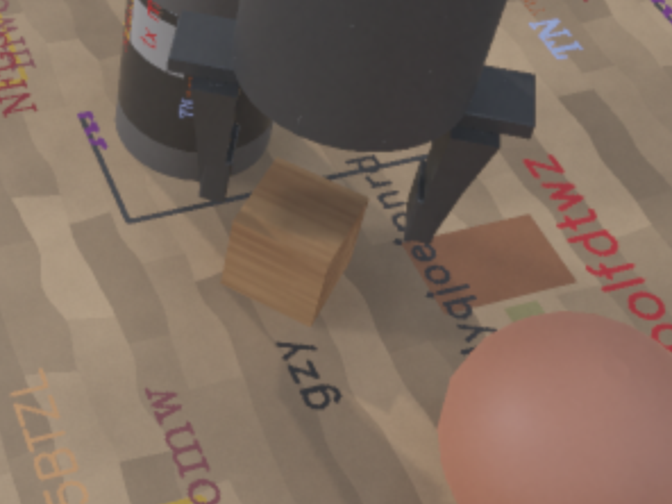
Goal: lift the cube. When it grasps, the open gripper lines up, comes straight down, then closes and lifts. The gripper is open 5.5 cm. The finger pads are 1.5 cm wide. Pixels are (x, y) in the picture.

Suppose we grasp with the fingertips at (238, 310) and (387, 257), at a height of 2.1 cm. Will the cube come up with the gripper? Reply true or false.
false
